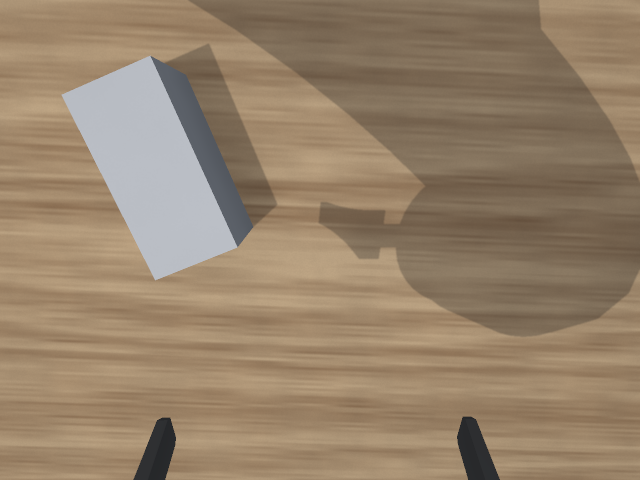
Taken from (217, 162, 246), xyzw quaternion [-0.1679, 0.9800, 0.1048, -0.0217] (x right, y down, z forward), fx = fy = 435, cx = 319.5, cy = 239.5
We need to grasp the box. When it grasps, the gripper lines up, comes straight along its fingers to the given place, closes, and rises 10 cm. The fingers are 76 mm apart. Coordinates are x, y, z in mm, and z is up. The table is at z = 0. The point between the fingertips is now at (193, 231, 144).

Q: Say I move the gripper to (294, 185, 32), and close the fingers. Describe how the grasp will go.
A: It's held firmly, and lifts cleanly.
